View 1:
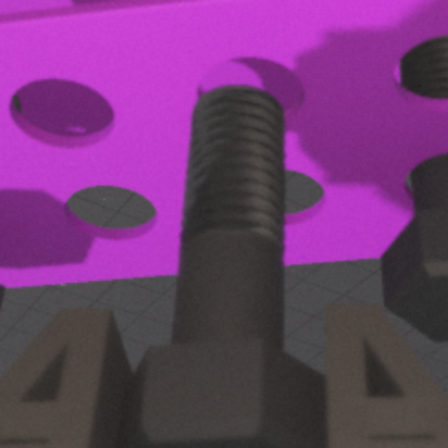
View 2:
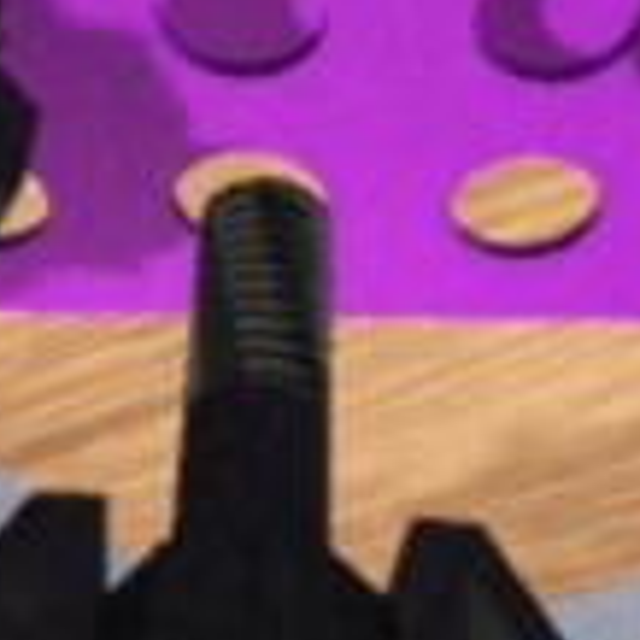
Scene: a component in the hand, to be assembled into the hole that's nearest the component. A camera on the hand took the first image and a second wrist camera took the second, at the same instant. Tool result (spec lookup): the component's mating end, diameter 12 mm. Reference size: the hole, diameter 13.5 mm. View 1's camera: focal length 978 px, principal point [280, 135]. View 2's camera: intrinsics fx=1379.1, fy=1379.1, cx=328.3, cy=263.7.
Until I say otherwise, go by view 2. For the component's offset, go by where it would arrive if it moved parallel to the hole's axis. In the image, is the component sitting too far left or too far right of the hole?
Right

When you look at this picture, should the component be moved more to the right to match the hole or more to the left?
left

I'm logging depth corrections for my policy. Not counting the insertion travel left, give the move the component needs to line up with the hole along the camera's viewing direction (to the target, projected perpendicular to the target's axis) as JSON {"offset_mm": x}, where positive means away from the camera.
{"offset_mm": 0.8}

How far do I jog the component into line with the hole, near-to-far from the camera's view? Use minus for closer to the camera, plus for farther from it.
+0.8 mm
